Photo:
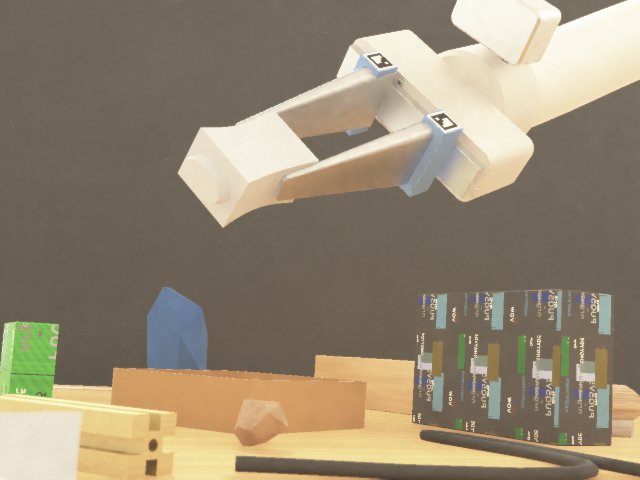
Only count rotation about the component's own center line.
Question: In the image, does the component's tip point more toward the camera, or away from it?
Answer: Toward
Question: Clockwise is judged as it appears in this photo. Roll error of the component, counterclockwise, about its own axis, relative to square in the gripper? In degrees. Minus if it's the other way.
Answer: -5
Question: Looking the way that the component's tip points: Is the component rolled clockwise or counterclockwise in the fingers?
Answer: Counterclockwise
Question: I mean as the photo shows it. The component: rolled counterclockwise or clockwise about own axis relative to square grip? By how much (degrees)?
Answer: Clockwise, 5°
